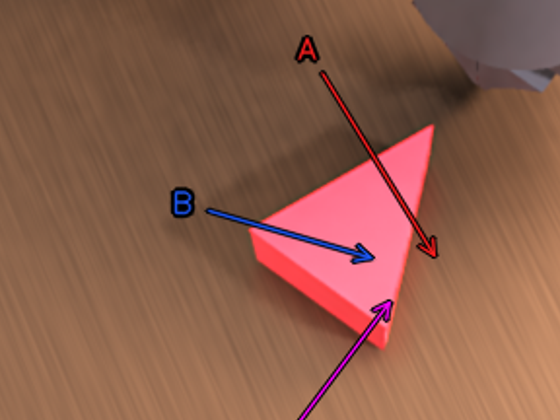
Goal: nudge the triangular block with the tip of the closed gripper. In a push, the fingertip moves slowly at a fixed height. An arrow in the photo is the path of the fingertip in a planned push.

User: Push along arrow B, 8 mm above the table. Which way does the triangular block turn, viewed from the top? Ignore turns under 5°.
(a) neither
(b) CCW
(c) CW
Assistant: b
